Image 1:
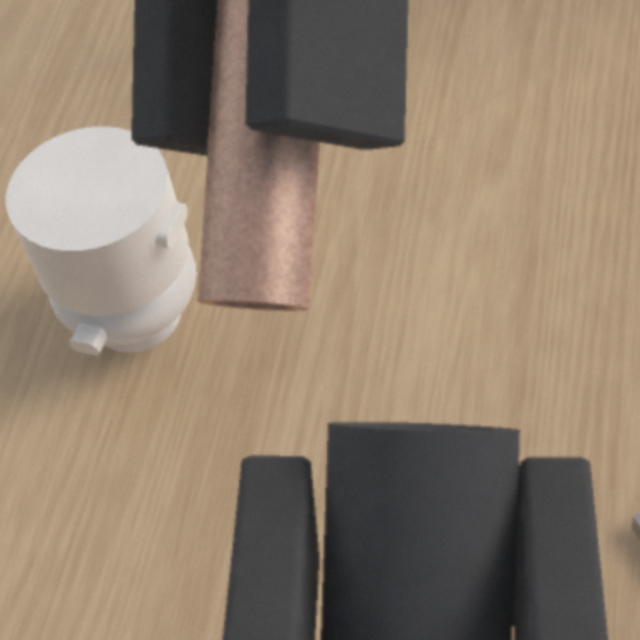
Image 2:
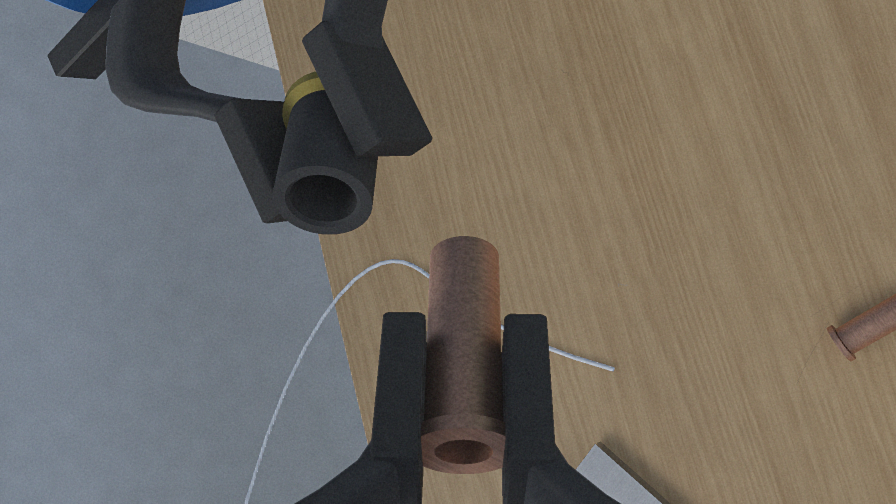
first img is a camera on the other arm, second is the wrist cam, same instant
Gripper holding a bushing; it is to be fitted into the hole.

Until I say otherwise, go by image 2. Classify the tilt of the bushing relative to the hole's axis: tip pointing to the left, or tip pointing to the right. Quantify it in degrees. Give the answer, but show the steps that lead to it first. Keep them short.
Tip at (464, 257)
30 mm back along its center line: (463, 429)
If it were straight, that would be at (462, 425)
The difference has a component of 2.6 px to the right
At about 7.2 px/mm, that's 2.6 / 7.2 = 0.4 mm
Its rear end leans asin(0.4 / 30) = 1° that way, so its tip points to the left
Final answer: Left, 1°
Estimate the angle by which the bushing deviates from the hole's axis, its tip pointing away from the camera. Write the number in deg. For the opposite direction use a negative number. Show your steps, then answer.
If it were straight, the bushing would be seen about 50° from end-on
It's seen about 53° from end-on
Its rear end leans 53 - 50 = 3° further from the camera, so its tip points nearer to the camera
Final answer: -3
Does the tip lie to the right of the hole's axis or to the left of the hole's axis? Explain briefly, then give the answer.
Tip at (464, 257), hole at (322, 201)
Gap along the axis ≈ 10.7 mm
Pushed straight in, it lands at (465, 208)
Its miss has a component of 142.4 px to the right
Scale that way ≈ 5.95 px/mm
Offset = 142.4 / 5.95 = 23.9 mm
Final answer: Right
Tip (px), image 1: (253, 305)
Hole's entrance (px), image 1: (423, 426)
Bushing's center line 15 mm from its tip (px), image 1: (263, 156)
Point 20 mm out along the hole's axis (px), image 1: (431, 196)
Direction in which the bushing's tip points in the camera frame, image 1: [-0.06, 1.00, -0.05]
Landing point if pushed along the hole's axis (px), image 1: (249, 413)
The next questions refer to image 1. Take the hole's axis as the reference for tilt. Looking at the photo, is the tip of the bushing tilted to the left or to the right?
To the left.
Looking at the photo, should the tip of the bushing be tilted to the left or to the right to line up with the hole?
To the right.
